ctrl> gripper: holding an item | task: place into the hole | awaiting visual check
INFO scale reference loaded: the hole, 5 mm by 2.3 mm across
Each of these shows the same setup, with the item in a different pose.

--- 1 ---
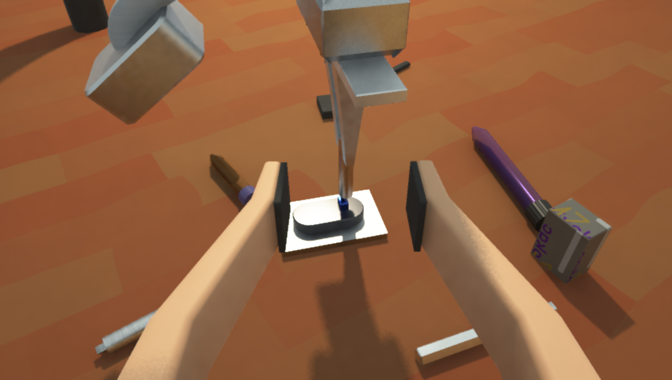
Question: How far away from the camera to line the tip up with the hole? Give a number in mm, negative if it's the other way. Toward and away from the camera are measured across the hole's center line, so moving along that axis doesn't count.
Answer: -0.6

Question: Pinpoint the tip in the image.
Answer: (345, 198)

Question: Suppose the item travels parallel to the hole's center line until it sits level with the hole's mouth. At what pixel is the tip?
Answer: (345, 198)

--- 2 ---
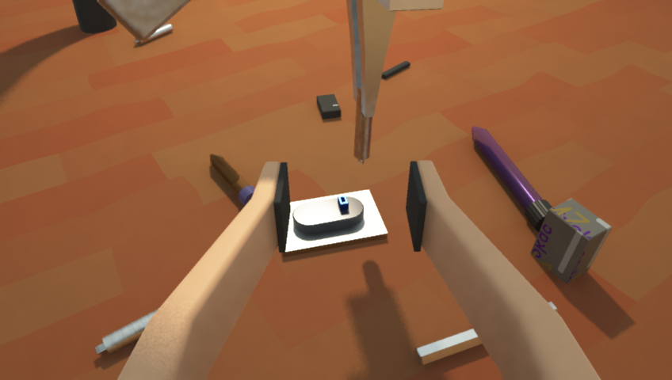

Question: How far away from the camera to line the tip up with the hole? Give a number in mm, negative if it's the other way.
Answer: -3.4

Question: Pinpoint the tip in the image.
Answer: (361, 162)

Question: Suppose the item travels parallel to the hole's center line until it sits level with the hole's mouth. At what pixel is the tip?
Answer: (359, 196)
